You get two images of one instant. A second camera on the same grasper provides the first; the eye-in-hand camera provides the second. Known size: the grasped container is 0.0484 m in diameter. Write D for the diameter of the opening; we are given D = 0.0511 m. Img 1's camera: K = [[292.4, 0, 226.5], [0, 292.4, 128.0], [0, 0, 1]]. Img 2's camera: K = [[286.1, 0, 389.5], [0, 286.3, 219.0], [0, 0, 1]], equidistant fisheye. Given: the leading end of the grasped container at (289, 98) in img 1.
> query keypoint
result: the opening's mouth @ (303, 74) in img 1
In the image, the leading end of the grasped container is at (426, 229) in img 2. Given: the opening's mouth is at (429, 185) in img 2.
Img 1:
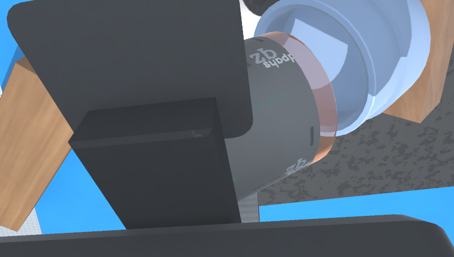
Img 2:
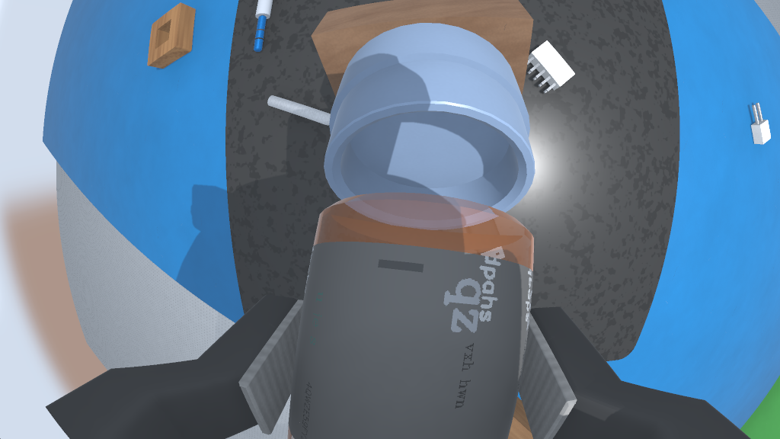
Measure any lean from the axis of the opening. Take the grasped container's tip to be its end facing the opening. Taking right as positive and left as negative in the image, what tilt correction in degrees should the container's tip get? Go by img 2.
-4°
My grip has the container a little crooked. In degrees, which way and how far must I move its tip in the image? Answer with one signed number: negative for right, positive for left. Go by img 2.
4°
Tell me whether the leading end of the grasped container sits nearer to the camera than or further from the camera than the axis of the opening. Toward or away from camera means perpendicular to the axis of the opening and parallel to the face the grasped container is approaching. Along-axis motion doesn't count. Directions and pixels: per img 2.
Nearer
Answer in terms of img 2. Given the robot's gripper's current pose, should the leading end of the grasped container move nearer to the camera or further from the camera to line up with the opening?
Further
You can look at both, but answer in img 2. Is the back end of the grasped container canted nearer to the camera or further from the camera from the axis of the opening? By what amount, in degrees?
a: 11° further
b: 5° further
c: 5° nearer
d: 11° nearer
a
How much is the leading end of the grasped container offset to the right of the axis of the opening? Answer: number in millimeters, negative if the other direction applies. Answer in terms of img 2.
-0.4
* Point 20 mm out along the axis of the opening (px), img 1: (269, 95)
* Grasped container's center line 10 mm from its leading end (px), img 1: (267, 107)
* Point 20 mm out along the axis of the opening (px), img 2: (427, 251)
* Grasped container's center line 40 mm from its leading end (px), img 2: (402, 402)
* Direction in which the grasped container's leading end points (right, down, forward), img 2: [0.14, -0.95, 0.27]
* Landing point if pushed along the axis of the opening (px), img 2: (427, 168)
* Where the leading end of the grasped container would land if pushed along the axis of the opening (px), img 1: (319, 78)
